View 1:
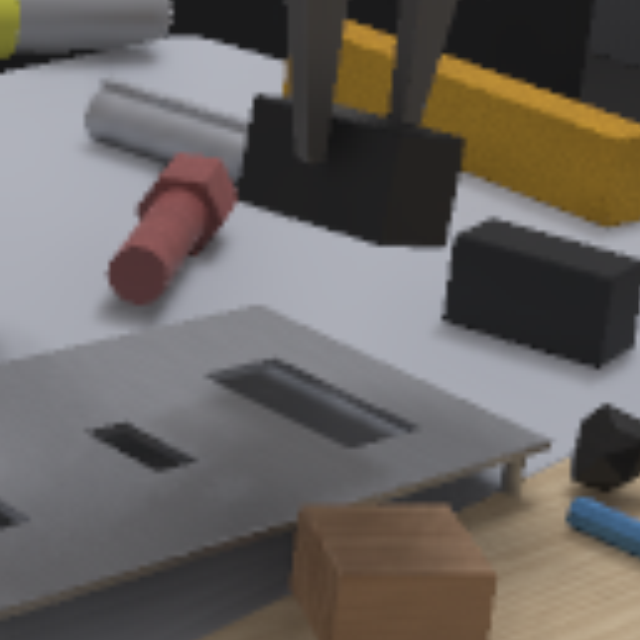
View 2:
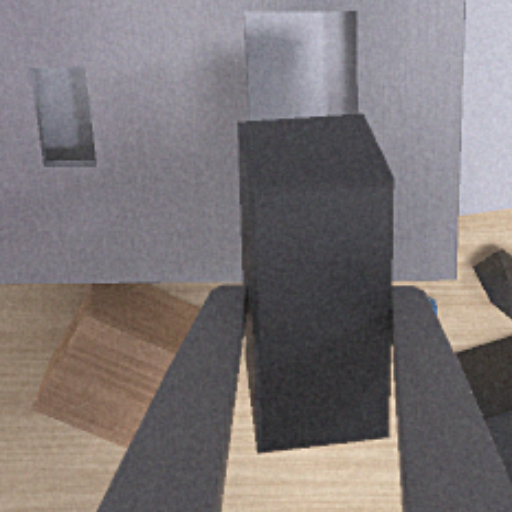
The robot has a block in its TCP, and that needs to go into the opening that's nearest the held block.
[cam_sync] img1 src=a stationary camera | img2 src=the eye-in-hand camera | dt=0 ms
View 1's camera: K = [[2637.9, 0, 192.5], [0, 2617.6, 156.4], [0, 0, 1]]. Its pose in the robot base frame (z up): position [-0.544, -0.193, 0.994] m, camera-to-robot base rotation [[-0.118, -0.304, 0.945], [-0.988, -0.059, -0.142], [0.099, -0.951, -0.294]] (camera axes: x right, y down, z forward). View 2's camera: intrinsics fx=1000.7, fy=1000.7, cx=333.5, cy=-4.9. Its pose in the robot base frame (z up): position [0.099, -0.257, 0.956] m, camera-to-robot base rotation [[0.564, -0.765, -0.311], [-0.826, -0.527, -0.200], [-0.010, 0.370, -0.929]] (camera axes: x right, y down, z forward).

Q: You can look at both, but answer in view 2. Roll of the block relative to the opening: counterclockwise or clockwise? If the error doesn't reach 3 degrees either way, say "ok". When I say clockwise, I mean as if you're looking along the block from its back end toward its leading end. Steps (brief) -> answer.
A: Across its leading end, its midline runs from (245,242) to (357,232)
Matched to the opening, that would run from (245,243) to (357,231)
So it's rolled about 1° clockwise
So: ok
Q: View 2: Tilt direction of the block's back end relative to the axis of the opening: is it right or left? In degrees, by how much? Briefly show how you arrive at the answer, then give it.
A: Leading end at (302,237)
20 mm back along its center line: (318,302)
If it were straight, that would be at (296,313)
The difference has a component of 20.9 px right
At about 6.37 px/mm, that's 20.9 / 6.37 = 3.3 mm
Its back end leans asin(3.3 / 20) = 9° that way, so its leading end points left
So: Right, 9 degrees
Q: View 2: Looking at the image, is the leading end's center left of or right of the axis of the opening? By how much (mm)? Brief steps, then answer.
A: Leading end at (302,237), opening at (303,115)
Gap along the axis ≈ 43.3 mm
Pushed straight in, it lands at (310,118)
Its miss has a component of 7.0 px right
Scale that way ≈ 4.63 px/mm
Offset = 7.0 / 4.63 = 1.5 mm
So: Right, 1.5 mm
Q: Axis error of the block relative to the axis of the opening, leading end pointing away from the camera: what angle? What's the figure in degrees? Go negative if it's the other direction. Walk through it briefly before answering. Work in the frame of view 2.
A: Leading end at (302,237)
20 mm back along its center line: (318,302)
If it were straight, that would be at (296,313)
The difference has a component of 10.1 px closer to the camera
At about 5.18 px/mm, that's 10.1 / 5.18 = 1.9 mm
Its back end leans asin(1.9 / 20) = 5° that way, so its leading end points farther from the camera
So: 5
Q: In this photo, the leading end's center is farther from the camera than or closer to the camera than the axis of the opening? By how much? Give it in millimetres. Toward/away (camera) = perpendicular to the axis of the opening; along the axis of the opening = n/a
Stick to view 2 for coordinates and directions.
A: Farther, 0.5 mm
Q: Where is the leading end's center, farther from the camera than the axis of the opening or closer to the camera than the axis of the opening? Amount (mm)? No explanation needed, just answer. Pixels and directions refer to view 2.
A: Farther, 0.5 mm
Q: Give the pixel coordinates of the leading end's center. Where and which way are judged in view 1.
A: (338,225)
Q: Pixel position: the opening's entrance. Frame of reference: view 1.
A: (310,401)
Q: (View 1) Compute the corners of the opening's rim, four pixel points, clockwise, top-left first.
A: (202,375), (274,357), (422,428), (349,449)
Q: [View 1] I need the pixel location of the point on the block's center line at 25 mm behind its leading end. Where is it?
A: (358,117)
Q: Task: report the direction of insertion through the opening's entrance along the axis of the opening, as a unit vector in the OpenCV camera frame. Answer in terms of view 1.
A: [-0.10, 0.95, 0.29]
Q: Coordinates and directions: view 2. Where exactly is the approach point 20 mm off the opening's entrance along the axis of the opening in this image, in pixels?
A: (299,164)
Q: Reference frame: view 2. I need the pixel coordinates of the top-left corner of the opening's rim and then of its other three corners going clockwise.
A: (242,12), (356,11), (358,210), (254,211)
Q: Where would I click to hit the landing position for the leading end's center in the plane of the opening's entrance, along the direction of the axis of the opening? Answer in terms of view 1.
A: (317,401)
